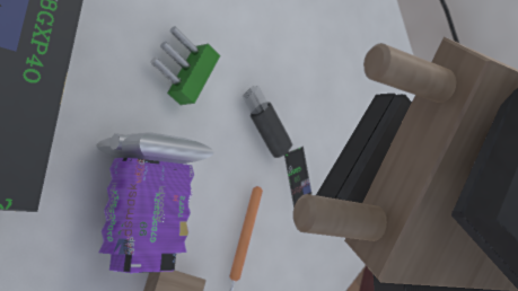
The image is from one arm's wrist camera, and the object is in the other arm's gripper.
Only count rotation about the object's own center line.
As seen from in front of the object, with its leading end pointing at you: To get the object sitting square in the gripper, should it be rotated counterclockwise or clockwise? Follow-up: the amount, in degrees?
27.1° counterclockwise
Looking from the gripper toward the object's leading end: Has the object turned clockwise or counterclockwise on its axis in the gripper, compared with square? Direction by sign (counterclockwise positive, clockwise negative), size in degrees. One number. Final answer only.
27.1
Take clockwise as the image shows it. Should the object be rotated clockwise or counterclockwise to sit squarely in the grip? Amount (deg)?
27.1° counterclockwise
